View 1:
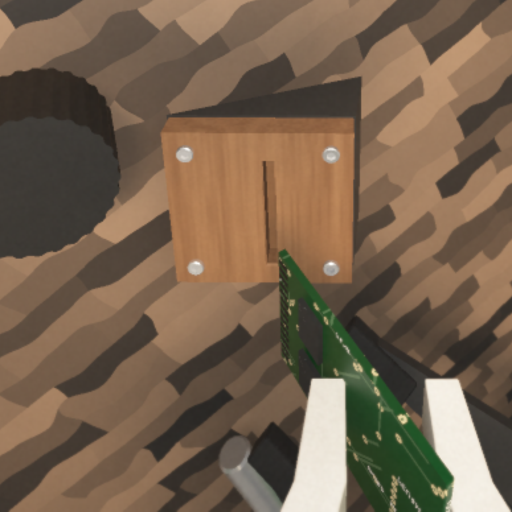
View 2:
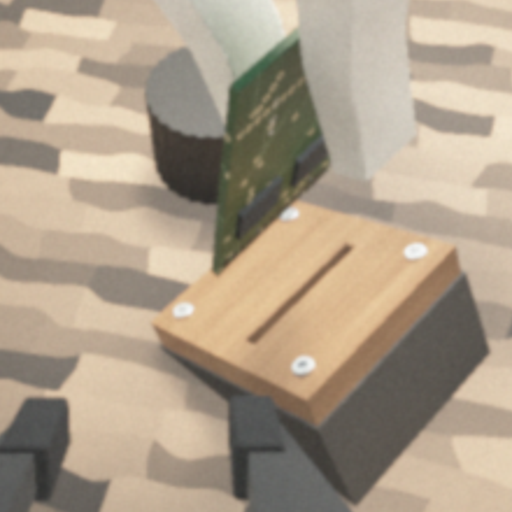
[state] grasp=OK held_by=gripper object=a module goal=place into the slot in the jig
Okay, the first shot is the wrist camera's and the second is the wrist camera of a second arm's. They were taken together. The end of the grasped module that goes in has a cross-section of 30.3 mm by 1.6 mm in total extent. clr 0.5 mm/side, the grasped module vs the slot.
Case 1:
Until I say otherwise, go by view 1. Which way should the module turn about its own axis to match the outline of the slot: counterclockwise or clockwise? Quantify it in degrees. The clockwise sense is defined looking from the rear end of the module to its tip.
0°
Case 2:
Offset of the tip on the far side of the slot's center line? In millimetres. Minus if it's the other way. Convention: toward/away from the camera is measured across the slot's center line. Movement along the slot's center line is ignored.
4
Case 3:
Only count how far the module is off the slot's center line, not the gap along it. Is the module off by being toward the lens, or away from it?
Away from the lens, 4 mm.
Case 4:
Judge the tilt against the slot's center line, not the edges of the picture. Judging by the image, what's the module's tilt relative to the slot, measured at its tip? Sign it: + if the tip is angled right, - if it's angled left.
-33°
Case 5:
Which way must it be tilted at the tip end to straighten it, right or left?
right
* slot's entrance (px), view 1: (270, 215)
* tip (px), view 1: (282, 303)
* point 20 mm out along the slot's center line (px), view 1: (259, 276)
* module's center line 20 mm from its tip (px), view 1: (332, 379)
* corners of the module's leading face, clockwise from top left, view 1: (277, 251), (284, 248), (286, 350), (280, 354)
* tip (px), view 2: (270, 220)
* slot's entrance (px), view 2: (300, 291)
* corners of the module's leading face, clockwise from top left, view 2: (210, 271), (320, 166), (327, 171), (217, 277)
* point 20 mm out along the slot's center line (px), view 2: (271, 213)
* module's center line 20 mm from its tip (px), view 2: (284, 156)
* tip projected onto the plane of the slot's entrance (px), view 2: (305, 312)
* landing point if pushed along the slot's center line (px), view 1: (291, 229)
